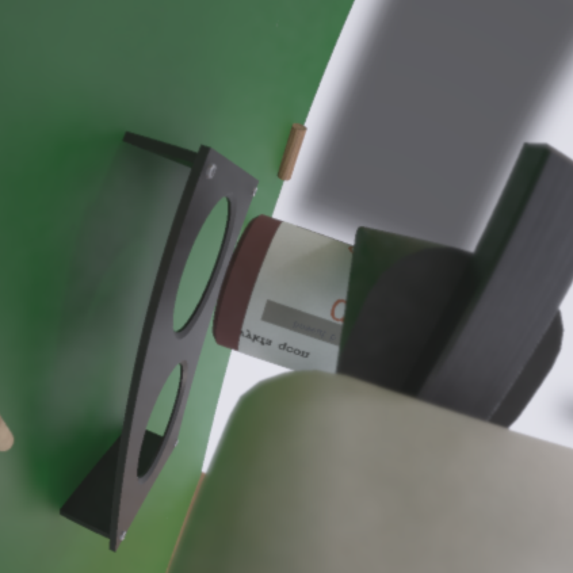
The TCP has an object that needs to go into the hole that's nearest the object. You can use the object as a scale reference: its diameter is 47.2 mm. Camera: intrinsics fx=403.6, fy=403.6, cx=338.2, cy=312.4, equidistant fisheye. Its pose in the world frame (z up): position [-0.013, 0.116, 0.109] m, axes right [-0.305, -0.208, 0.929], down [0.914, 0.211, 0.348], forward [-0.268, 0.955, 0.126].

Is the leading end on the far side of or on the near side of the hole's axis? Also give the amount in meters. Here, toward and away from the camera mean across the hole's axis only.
Hard to tell from this view: somewhere between 0.0080 m to the near side and 0.0020 m to the far side. A closer look or another angle would help.

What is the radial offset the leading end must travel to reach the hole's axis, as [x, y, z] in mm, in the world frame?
[-1.2, 4.0, 0.0]

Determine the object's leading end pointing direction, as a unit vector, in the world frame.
[0.02, 0.02, -1.00]

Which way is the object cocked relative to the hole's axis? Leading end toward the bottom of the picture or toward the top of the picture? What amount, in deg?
2 degrees down

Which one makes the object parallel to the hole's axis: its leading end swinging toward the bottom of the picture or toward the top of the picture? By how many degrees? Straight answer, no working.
2 degrees up

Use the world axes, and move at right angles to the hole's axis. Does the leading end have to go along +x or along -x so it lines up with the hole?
-x

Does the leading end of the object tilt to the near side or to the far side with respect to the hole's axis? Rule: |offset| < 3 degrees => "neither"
neither

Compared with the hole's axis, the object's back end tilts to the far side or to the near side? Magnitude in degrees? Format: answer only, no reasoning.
1 degree to the near side

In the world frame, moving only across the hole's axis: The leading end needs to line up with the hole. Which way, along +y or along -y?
+y
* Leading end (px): [235, 277]
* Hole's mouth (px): [206, 266]
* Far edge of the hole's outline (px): [218, 271]
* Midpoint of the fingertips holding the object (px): [346, 298]
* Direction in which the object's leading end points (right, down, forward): [-0.94, -0.32, -0.12]
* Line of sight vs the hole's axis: 77 degrees
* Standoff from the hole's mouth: 0.0118 m
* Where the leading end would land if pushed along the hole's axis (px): [204, 265]
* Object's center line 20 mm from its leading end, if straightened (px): [289, 297]
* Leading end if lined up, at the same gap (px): [237, 277]
